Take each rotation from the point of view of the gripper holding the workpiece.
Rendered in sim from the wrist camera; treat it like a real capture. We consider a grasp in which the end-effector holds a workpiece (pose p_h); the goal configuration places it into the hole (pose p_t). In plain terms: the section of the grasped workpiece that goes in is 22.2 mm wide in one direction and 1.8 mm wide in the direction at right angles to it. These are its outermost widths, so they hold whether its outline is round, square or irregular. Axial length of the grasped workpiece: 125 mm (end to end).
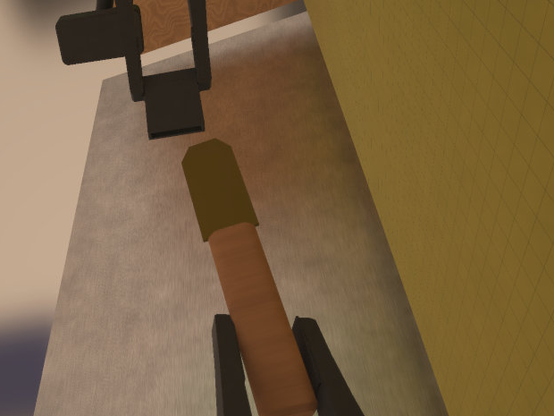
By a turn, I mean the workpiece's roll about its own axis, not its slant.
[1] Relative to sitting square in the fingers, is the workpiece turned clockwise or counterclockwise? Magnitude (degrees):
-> 18.7° counterclockwise
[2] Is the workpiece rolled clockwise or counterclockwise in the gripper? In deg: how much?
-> 18.7° counterclockwise
